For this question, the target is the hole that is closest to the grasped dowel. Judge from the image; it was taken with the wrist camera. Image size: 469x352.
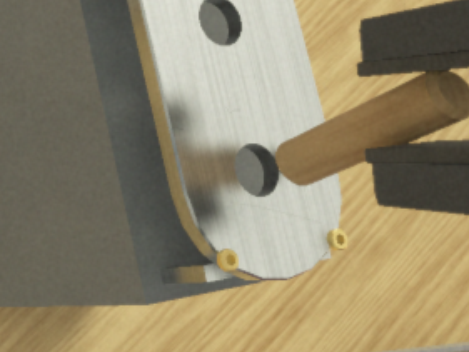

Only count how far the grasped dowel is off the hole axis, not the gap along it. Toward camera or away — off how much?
5.7 mm away from the camera.

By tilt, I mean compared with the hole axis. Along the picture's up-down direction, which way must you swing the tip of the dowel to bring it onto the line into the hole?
Upward
